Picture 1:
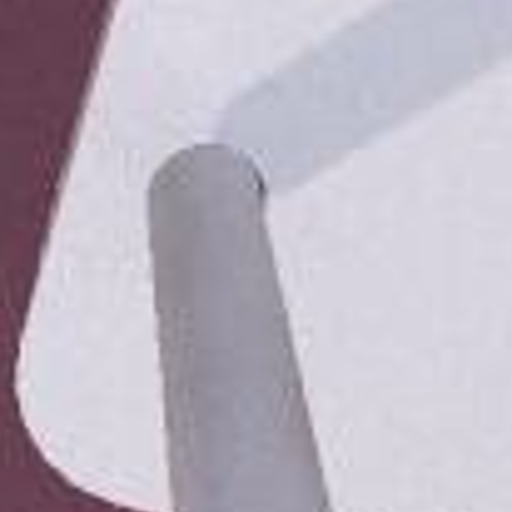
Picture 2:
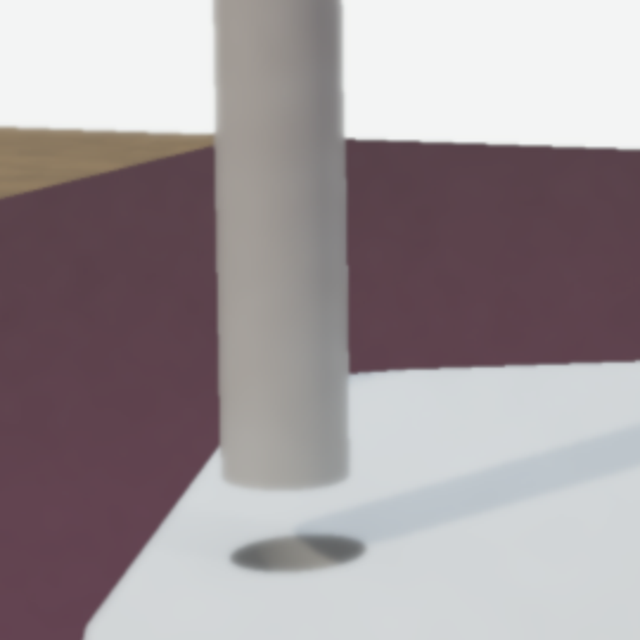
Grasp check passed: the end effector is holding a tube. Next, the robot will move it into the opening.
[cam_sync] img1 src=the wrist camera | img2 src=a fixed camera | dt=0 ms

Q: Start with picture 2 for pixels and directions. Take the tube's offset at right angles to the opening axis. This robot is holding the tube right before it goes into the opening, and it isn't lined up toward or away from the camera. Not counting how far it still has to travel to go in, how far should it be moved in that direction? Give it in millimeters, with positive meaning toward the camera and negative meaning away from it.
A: +1.4 mm
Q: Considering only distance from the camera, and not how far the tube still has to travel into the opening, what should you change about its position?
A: Move it closer to the camera
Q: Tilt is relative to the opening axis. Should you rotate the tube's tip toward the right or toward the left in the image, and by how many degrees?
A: Toward the right, 3°
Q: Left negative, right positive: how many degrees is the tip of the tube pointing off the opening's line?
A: -3°
